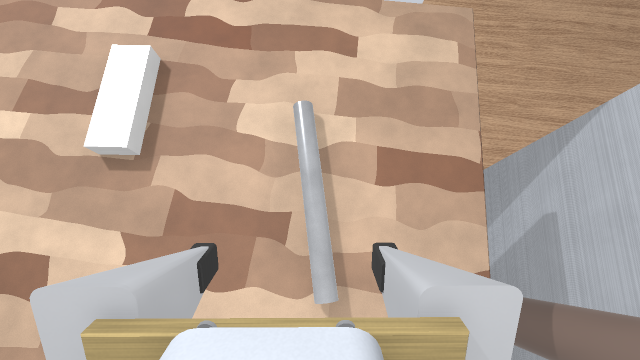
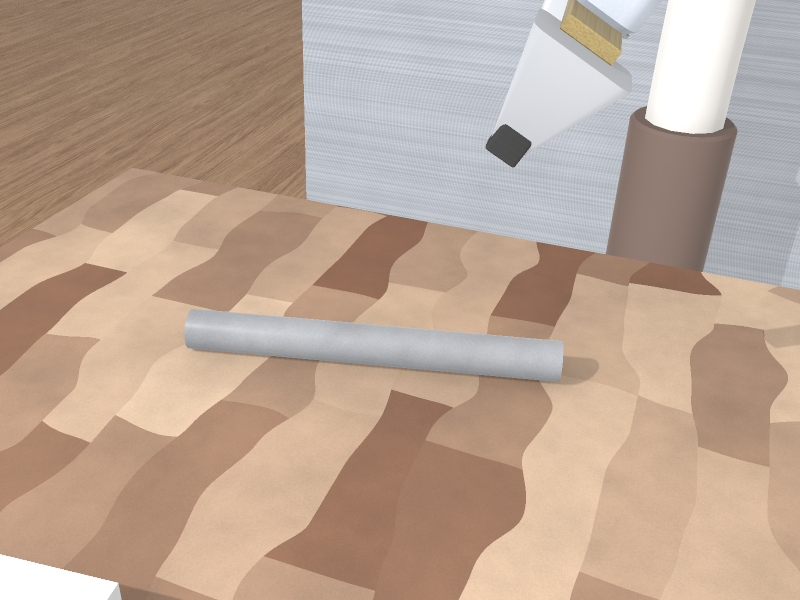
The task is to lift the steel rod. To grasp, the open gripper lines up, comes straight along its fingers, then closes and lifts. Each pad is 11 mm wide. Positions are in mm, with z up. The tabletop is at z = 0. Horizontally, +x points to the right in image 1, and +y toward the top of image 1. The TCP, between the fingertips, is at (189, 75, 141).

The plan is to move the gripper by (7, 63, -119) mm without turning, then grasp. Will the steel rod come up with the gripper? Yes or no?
No

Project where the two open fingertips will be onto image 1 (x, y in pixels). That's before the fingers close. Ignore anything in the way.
(276, 189) and (351, 189)
